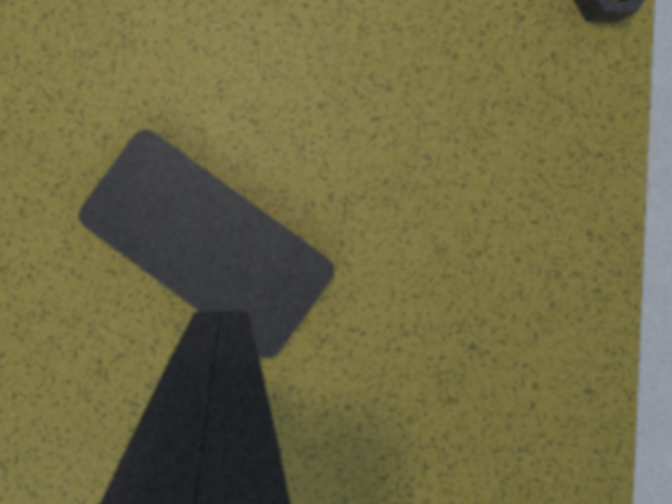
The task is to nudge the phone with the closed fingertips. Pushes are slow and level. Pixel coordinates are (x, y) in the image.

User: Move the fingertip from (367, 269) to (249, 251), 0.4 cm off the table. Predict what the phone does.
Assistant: It slides along with almost no turn.
